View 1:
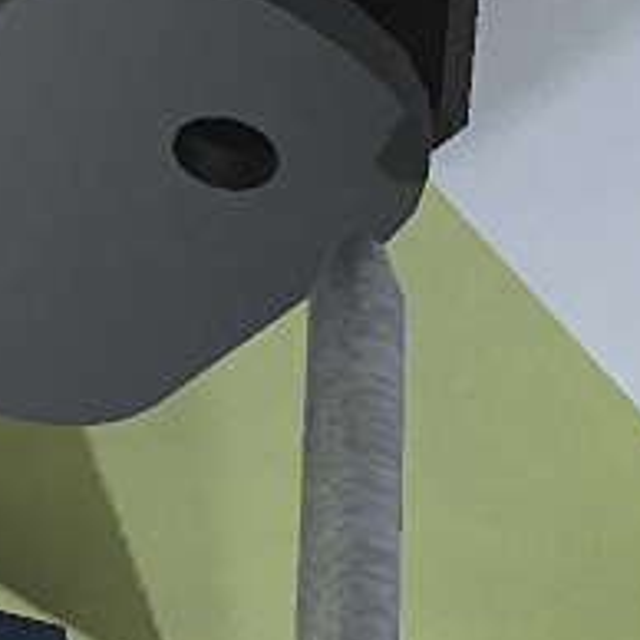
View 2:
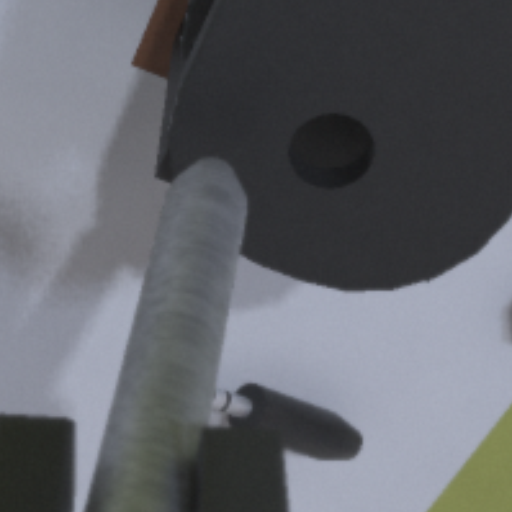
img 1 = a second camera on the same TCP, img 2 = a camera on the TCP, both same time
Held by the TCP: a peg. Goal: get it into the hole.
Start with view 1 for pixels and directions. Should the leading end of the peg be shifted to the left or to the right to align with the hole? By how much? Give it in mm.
11.8 mm left

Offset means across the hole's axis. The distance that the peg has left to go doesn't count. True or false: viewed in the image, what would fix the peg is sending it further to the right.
False
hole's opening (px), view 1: (225, 155)

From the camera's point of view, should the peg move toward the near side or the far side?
Toward the near side.

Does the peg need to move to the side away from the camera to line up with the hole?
No
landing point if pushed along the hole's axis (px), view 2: (214, 147)
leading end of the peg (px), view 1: (358, 252)
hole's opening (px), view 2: (331, 151)
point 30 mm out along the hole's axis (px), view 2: (337, 337)
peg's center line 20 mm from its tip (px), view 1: (351, 474)
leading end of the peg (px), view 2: (212, 177)

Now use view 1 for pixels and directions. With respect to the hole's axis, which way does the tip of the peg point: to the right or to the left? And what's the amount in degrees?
4 degrees left

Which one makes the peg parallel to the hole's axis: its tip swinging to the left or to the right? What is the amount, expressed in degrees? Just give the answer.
4 degrees right

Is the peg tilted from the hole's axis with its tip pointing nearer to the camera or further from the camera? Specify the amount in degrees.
1 degree nearer
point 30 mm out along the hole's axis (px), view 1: (177, 489)
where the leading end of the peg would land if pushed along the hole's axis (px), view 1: (364, 193)
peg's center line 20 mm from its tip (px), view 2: (185, 299)
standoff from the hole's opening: 5.7 mm

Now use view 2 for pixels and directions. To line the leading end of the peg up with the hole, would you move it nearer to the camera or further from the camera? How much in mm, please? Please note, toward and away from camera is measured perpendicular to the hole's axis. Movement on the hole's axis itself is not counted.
0.5 mm further

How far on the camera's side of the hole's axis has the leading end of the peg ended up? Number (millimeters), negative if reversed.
0.5
